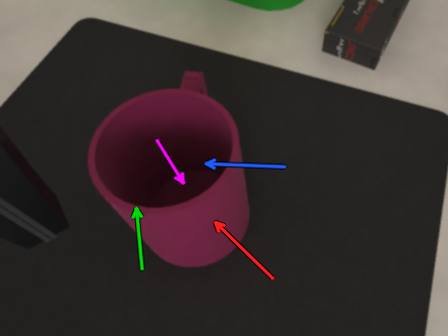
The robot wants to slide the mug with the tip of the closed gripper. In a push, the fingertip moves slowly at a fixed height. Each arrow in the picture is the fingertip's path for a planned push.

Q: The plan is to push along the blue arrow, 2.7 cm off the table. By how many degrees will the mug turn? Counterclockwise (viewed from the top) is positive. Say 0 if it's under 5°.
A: 21
